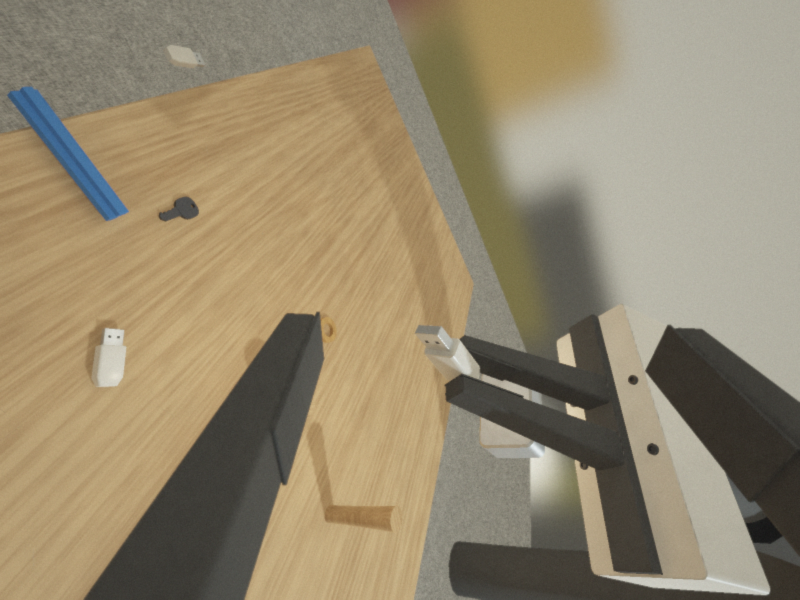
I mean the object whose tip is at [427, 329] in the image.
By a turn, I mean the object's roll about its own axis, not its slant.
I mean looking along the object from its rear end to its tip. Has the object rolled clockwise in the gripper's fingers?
No
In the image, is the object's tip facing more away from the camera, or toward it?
Toward
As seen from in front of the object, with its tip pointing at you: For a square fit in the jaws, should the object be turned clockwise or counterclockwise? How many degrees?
17 degrees counterclockwise
